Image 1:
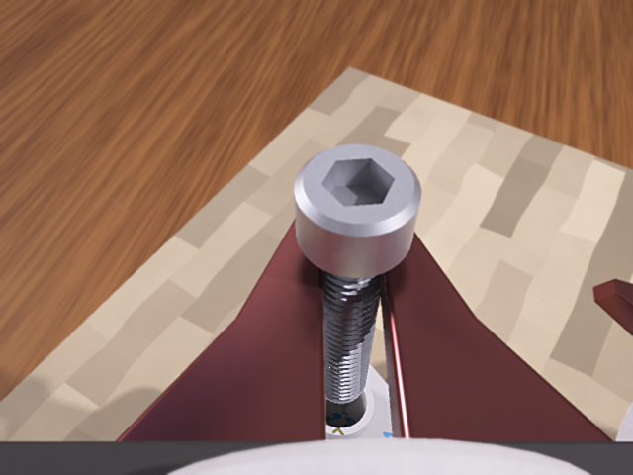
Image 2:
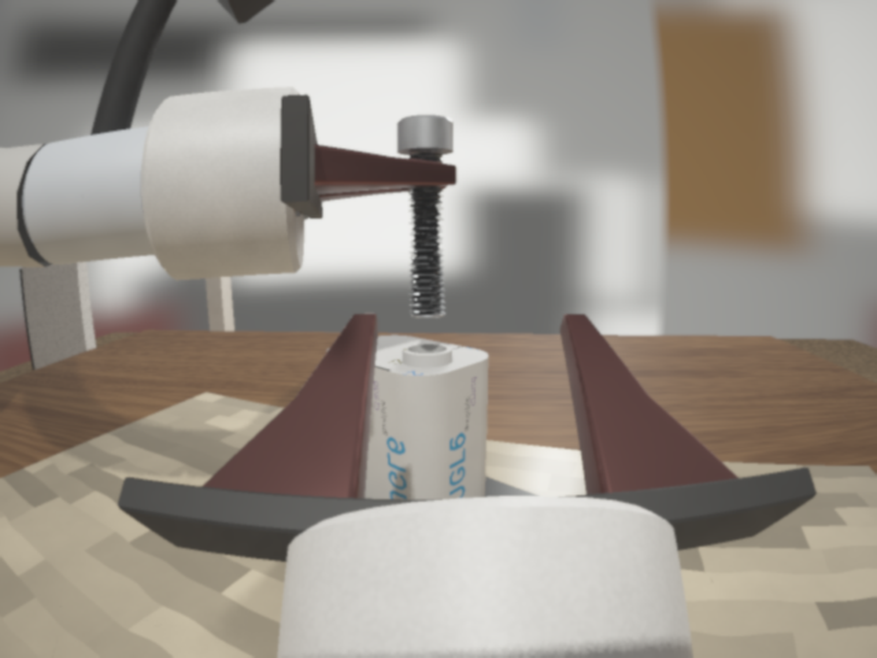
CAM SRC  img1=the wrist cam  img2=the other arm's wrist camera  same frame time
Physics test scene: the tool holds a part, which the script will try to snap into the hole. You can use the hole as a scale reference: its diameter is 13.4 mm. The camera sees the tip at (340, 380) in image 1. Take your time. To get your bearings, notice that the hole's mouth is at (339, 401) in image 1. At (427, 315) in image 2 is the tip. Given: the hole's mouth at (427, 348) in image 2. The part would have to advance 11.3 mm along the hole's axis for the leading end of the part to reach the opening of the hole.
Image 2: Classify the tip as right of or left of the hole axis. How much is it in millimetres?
0 mm

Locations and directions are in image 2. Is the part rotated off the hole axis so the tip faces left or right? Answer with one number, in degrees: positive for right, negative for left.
0.1

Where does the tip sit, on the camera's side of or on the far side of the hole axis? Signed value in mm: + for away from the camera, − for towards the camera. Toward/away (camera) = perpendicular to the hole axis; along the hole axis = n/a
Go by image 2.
0
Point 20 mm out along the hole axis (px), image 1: (343, 363)
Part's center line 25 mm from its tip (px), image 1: (345, 324)
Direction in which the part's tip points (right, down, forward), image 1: [0.00, 0.64, 0.77]
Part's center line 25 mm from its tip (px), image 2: (426, 239)
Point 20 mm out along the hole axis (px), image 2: (426, 289)
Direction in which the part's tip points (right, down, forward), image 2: [0.01, 0.98, 0.20]
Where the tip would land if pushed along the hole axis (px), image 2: (428, 348)
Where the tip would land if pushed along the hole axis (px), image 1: (338, 400)
